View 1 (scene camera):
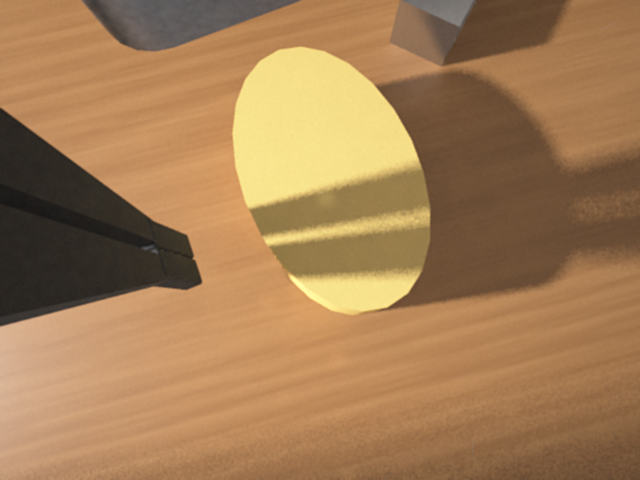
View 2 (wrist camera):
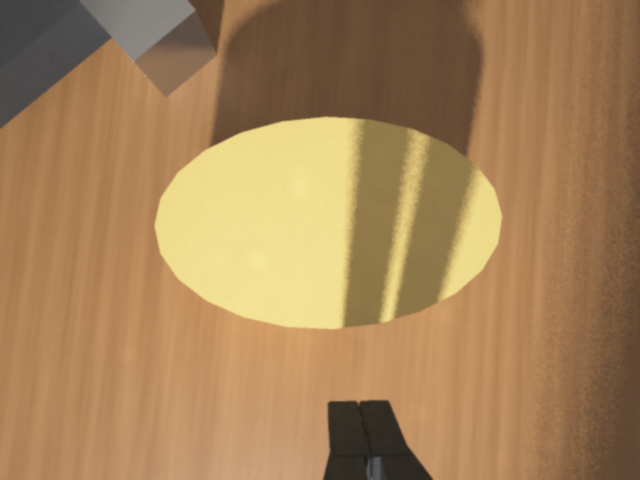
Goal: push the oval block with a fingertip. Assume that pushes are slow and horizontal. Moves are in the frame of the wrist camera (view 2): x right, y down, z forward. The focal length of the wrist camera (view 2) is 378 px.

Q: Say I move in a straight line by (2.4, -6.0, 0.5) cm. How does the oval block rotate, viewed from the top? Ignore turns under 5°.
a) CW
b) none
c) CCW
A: c

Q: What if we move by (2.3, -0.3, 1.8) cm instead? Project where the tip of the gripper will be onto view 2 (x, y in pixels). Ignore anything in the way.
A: (410, 384)
